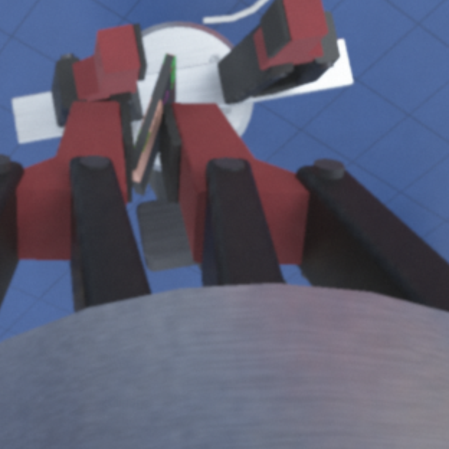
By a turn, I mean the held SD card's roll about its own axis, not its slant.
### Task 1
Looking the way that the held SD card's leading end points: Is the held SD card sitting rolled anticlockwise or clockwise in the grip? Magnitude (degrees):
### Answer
Clockwise, 18°
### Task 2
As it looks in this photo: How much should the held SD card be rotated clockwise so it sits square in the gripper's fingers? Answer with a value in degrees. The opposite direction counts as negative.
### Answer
-18
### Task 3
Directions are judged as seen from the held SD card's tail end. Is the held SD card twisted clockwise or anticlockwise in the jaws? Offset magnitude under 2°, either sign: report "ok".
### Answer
Clockwise
